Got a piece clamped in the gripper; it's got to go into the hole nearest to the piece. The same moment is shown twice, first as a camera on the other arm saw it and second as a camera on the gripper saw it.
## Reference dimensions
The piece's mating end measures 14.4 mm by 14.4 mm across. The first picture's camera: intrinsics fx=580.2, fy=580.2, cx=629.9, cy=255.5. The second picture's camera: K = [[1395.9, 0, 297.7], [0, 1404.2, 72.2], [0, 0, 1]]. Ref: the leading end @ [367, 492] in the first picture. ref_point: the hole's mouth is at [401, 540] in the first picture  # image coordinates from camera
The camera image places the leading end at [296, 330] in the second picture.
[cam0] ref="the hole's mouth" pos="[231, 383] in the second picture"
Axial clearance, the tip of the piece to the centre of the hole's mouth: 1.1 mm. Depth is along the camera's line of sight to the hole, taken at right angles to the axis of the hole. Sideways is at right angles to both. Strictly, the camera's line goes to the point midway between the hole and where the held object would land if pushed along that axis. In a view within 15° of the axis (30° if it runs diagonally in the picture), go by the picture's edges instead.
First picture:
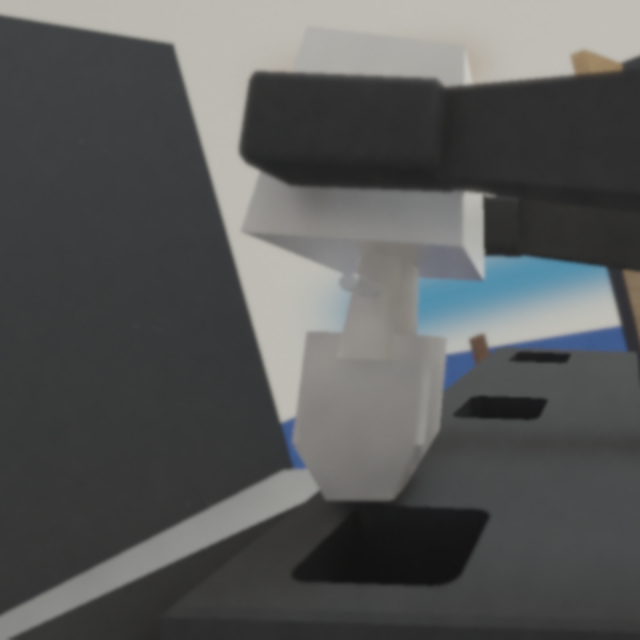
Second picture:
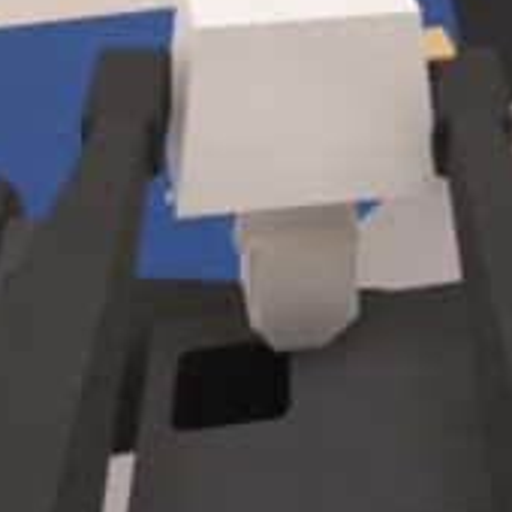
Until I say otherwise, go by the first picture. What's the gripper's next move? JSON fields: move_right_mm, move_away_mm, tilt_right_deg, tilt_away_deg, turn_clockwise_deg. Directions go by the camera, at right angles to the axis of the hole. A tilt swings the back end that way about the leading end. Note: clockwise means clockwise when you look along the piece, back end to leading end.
{"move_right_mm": 3.8, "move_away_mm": -11.5, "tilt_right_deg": -4, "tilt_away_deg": -10, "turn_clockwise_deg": 9}

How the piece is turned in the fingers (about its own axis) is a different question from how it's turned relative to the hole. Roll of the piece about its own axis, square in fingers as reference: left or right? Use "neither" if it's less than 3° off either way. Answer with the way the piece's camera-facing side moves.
right
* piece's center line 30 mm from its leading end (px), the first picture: [392, 253]
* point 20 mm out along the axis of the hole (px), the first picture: [407, 356]
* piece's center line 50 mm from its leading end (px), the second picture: [296, 13]
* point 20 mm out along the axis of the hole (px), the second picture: [201, 267]
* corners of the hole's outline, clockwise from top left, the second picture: [177, 351], [290, 335], [290, 417], [168, 434]
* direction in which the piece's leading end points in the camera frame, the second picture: [0.00, 0.87, 0.49]
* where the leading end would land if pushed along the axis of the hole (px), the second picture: [298, 336]
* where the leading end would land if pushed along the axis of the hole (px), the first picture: [366, 500]
